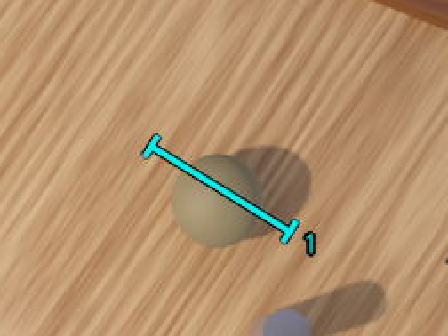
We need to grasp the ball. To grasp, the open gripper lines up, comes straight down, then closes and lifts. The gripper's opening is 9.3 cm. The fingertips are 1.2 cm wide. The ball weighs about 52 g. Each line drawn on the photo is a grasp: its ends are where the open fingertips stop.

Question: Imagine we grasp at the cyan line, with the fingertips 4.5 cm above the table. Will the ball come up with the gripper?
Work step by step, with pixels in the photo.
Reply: Open fingertips: (151, 146) and (289, 231)
Way in: clear.
The fingers overlap it by 1.0 cm from their tips.
They meet a corner or a slope.
That's too steep for friction to hold.
Answer: No.
